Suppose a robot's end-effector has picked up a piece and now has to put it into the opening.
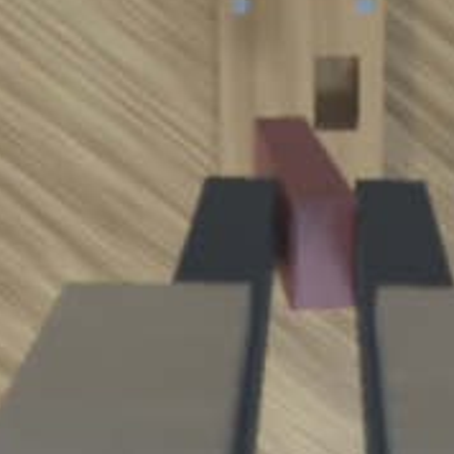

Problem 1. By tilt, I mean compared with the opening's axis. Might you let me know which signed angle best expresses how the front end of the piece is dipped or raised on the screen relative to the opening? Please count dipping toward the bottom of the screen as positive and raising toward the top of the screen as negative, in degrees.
-7°
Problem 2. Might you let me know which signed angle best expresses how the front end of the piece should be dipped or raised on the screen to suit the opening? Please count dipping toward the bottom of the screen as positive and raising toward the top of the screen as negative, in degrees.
+7°
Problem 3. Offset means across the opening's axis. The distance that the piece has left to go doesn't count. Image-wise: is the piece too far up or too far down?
Too far down
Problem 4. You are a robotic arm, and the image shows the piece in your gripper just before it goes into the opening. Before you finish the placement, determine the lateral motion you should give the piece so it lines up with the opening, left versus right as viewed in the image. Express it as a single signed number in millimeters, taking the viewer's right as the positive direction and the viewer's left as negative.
+12.7 mm
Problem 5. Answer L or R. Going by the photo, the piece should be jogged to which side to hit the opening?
R
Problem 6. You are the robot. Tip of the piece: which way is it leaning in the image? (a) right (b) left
b
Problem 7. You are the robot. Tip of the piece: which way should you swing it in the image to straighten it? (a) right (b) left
a
